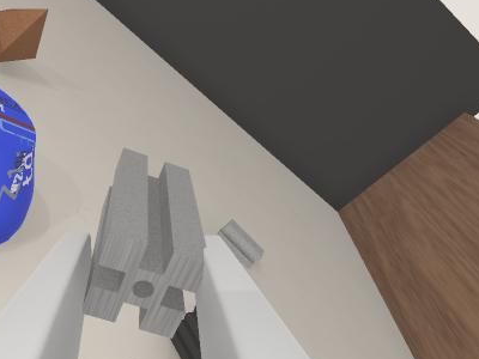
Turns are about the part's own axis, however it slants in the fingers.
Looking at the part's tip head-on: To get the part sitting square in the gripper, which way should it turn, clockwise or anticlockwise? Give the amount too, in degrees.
18 deg clockwise
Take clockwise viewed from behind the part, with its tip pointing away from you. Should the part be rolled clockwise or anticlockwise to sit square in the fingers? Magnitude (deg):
18 deg anticlockwise
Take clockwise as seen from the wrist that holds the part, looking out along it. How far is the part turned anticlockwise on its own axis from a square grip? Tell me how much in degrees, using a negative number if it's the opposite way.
-18
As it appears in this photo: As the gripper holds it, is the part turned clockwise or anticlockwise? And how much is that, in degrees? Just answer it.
18 deg clockwise
